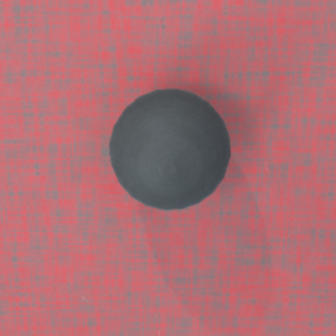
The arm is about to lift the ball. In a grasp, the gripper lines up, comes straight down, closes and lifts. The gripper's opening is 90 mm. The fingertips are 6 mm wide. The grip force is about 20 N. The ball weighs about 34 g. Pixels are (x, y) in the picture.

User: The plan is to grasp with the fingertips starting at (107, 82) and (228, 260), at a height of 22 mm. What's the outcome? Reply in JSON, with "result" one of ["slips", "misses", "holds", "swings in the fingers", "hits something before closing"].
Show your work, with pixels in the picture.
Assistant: Way in: clear.
The fingers overlap it by 26 mm from their tips.
Width at the pads: 46 mm
Once gripped, the pads press on it about 10° from head-on.
Weight: about 34 g
Center of mass: (169, 149), 6 mm horizontally from the middle of where it's gripped
The pads can hold that.
Answer: {"result": "holds"}
